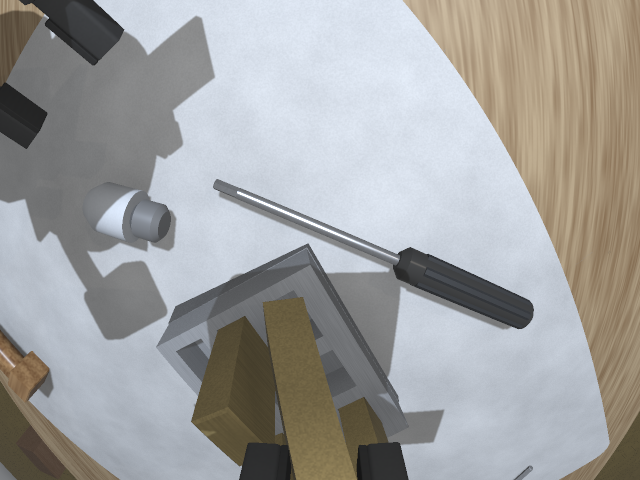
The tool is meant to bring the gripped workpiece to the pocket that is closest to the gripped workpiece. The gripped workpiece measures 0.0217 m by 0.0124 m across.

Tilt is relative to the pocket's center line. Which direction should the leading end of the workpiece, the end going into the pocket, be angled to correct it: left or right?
right

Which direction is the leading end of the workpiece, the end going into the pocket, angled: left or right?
left

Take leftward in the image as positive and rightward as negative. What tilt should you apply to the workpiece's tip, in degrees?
-8°

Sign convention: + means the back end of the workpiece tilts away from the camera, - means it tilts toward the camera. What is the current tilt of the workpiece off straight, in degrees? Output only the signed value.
+21

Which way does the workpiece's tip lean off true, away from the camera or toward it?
Toward

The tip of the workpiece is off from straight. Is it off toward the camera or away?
toward

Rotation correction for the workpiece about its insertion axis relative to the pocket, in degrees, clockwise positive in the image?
-27

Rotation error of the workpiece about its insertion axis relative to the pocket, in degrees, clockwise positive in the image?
+27

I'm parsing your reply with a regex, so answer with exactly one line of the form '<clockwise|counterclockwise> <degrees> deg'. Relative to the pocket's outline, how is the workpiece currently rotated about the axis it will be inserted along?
clockwise 27 deg

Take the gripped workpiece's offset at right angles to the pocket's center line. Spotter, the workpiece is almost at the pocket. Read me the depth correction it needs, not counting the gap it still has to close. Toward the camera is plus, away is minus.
-8.1 mm

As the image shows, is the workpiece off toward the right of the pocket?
No

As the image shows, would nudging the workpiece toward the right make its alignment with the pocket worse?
No

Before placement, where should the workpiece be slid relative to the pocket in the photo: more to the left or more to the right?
It should be slid more to the right.
